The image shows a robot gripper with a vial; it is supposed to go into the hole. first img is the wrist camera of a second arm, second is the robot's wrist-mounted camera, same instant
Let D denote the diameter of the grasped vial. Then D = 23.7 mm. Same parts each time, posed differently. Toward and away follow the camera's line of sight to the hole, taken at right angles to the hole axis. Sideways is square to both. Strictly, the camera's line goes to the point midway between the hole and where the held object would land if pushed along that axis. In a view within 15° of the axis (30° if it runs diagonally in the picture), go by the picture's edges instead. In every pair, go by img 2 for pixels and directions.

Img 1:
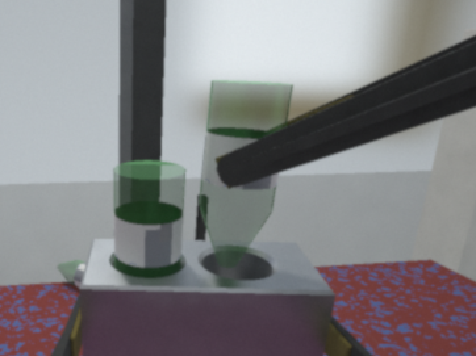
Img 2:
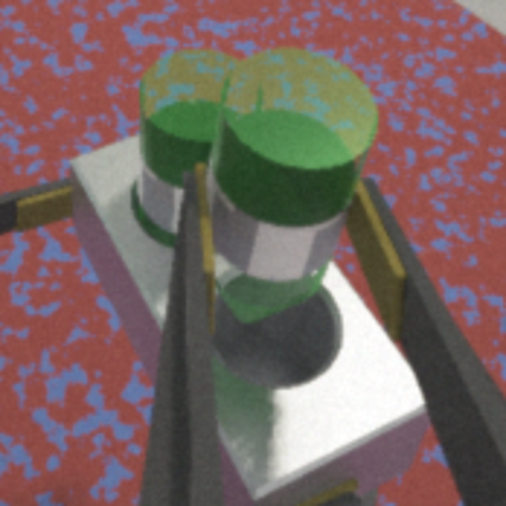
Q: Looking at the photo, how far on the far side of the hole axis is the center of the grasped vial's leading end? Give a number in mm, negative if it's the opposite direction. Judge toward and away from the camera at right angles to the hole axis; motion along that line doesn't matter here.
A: +1.3

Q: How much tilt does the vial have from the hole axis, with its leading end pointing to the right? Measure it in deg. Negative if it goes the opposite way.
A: -3.3

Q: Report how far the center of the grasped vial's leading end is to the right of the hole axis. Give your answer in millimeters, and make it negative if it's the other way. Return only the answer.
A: -5.1

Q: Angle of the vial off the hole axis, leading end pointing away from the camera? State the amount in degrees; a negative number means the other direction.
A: +0.5

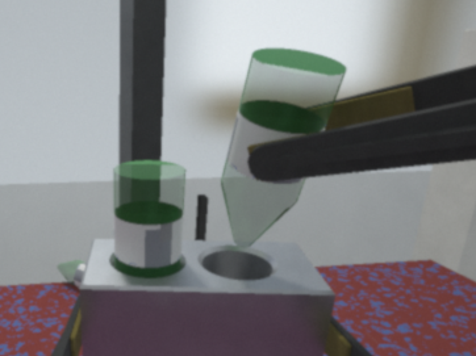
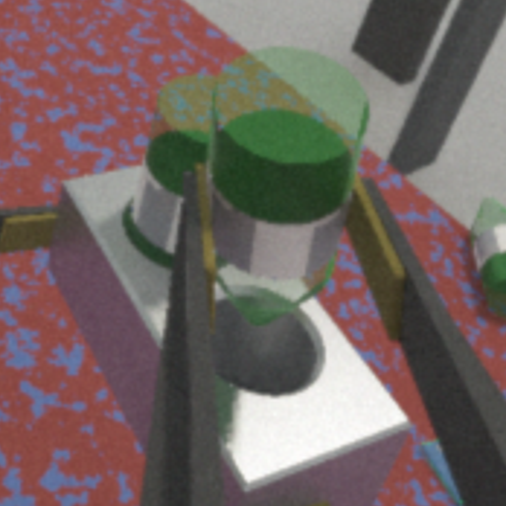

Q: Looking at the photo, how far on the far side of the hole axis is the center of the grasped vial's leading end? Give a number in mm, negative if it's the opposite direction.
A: -2.4

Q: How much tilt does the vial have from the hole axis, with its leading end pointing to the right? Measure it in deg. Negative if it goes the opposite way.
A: +5.3

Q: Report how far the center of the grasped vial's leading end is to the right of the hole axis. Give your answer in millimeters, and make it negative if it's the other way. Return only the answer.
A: -1.7

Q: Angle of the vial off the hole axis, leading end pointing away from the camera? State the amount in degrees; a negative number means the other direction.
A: +14.0

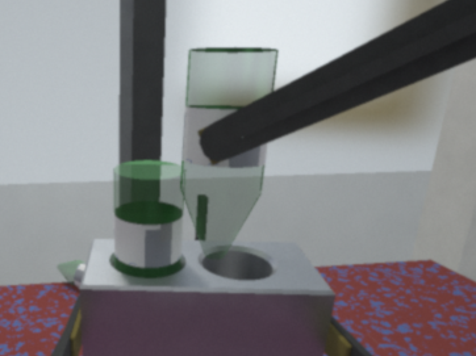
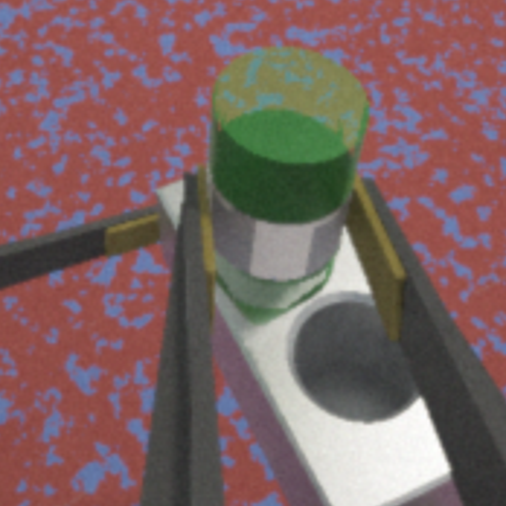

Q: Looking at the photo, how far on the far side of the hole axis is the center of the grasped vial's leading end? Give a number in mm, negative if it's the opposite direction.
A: +0.4

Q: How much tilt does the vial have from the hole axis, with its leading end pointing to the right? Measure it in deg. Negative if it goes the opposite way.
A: -4.3

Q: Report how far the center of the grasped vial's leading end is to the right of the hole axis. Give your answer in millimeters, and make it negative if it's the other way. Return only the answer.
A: -19.3

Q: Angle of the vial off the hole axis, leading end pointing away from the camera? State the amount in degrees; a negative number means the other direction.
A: -1.5

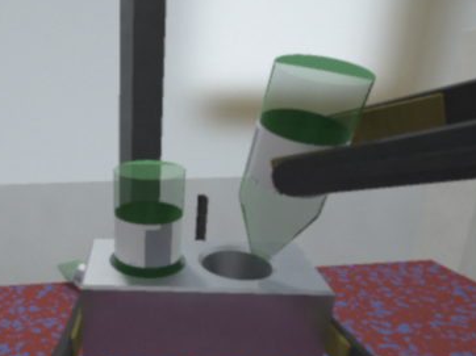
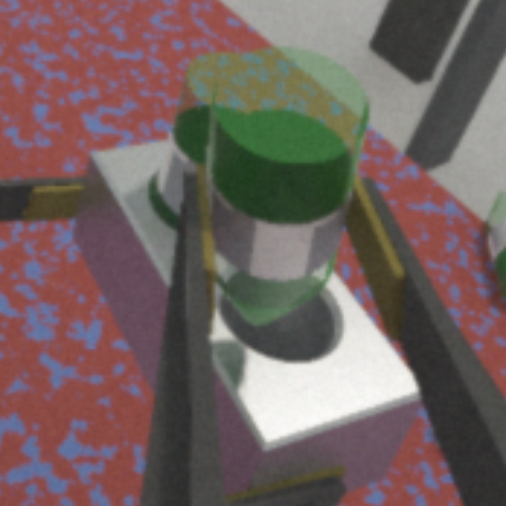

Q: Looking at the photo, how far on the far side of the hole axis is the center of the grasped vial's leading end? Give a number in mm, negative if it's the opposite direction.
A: -10.8

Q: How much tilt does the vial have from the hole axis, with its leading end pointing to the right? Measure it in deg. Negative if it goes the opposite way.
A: +5.9

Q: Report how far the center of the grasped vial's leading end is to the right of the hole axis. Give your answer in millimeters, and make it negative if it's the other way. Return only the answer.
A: -3.4

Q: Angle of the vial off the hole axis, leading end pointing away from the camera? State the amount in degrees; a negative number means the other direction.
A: +13.8

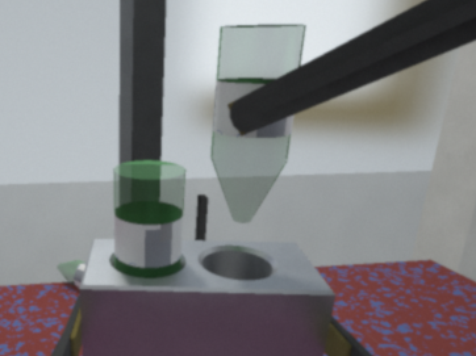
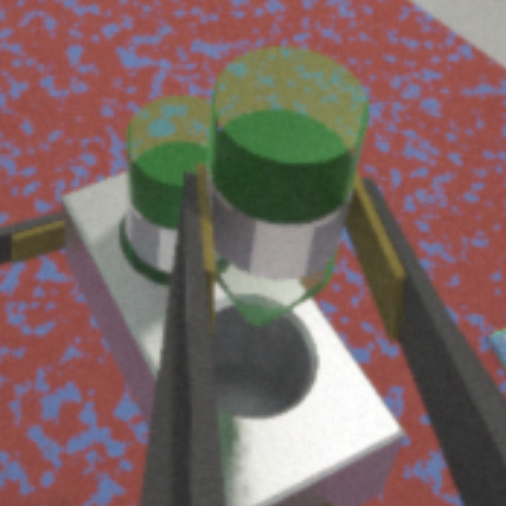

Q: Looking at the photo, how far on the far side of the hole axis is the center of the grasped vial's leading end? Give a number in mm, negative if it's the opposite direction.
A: 0.0

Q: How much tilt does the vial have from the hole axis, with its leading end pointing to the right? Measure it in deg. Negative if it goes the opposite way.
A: 0.0

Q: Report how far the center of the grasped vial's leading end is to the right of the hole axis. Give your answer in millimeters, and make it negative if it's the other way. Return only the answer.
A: 0.0

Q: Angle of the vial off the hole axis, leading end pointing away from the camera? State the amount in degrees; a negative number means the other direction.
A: 0.0
